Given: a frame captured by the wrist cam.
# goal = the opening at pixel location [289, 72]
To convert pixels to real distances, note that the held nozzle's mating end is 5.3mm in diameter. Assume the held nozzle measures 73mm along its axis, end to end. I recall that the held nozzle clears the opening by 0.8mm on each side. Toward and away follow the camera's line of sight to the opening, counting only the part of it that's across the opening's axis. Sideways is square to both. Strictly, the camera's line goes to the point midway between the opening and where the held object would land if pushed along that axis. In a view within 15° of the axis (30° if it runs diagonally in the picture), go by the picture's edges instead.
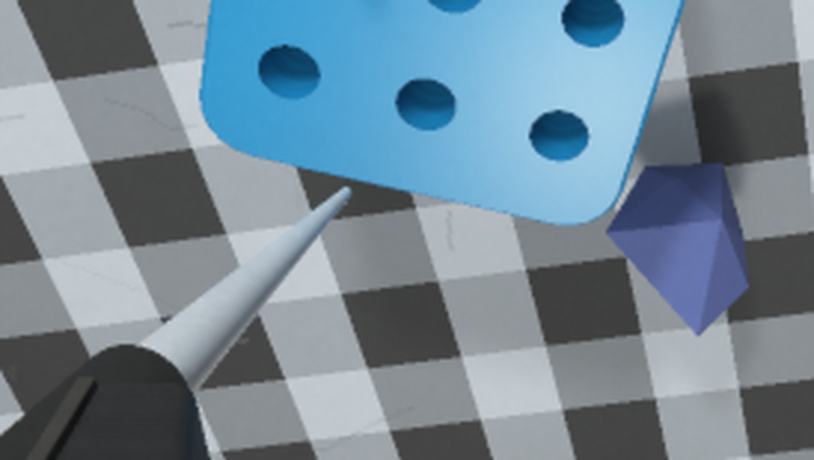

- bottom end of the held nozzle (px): [346, 192]
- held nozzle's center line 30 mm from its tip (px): [197, 338]
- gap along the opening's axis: 18.4 mm
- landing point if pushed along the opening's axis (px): [385, 98]
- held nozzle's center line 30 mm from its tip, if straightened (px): [248, 429]

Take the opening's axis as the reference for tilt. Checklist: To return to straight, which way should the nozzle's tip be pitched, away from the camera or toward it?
The tip should be pitched 10° toward the camera.

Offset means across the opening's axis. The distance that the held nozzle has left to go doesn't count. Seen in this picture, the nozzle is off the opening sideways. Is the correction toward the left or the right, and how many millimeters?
Toward the left, 10.7 mm

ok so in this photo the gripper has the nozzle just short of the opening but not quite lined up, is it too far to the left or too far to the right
too far to the right

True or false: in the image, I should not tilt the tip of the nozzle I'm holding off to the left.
False

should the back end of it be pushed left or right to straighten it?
right
